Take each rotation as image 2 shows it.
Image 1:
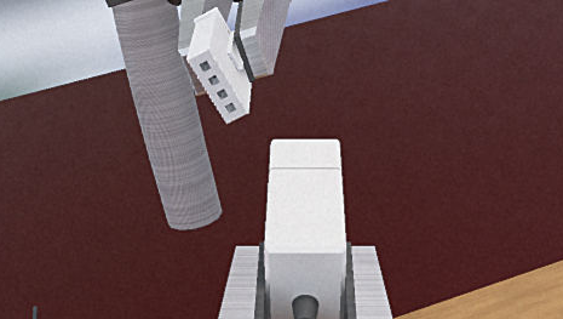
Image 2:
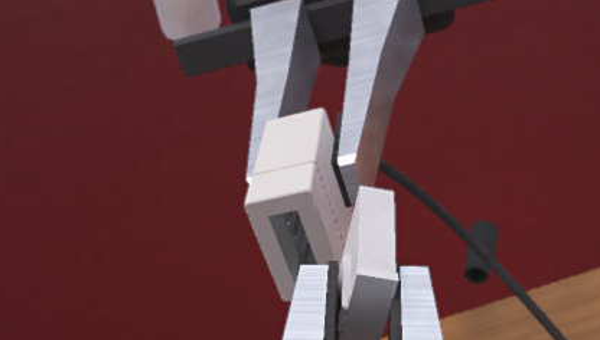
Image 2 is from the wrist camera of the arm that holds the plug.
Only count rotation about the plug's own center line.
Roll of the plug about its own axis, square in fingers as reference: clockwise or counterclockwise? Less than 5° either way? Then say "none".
clockwise
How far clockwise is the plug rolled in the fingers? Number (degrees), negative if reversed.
+11
